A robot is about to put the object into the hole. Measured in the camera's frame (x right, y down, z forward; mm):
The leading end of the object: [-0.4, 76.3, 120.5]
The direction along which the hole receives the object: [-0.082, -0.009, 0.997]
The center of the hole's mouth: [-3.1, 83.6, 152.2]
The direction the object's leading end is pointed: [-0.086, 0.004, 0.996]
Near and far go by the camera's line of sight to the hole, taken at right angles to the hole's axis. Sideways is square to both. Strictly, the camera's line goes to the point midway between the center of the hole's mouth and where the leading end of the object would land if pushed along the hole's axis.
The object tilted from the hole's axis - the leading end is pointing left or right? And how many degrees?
0°
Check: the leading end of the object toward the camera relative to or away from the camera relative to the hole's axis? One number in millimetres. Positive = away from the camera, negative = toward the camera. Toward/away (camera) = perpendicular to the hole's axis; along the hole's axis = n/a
-7.5
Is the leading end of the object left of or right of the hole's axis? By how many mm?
Right, 1.0 mm
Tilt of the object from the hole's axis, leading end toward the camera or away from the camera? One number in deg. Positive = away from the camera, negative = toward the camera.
1
